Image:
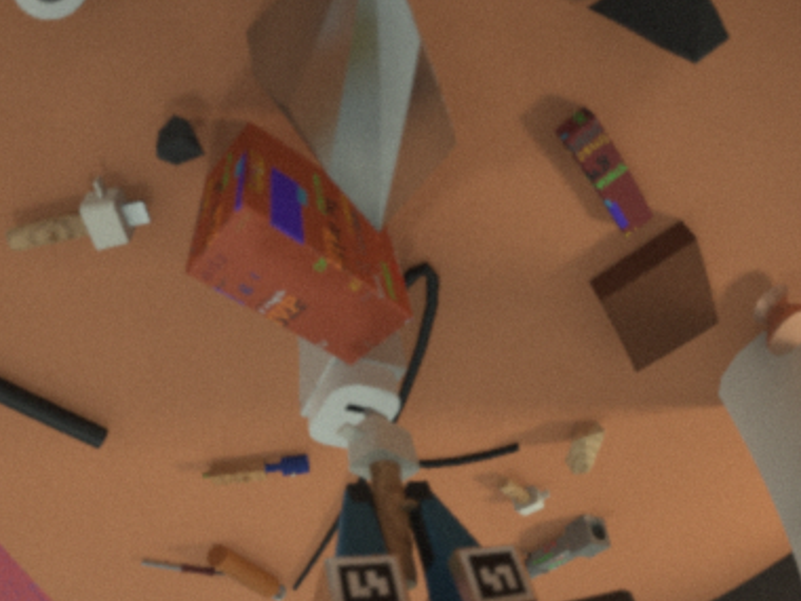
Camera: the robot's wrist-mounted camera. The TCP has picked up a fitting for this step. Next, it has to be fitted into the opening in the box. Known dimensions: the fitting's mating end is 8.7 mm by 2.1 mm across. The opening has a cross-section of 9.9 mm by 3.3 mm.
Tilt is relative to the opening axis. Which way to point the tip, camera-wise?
Toward the camera.

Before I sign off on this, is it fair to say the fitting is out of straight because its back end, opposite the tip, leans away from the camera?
No

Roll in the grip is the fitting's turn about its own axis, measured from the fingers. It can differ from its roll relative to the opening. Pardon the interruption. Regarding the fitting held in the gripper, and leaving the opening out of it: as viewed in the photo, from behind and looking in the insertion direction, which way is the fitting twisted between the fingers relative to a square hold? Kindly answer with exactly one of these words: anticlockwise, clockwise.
clockwise

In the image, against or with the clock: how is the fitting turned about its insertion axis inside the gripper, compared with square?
with the clock

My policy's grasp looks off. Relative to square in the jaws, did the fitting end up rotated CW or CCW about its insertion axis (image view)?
CW

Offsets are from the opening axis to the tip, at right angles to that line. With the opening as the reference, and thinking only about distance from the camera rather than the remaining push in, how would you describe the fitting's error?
Closer to the camera than the target

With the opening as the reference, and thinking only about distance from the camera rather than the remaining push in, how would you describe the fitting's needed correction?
Further from the camera

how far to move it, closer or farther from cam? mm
farther, 7.9 mm

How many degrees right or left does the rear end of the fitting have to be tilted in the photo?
2.5° left.

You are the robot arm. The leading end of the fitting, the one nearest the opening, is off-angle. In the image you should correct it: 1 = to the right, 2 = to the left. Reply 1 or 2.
1

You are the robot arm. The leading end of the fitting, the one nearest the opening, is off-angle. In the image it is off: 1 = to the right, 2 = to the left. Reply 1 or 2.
2

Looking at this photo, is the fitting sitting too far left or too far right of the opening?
It's sitting too far right.

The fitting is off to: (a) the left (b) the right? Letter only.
b

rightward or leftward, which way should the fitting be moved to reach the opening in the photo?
leftward
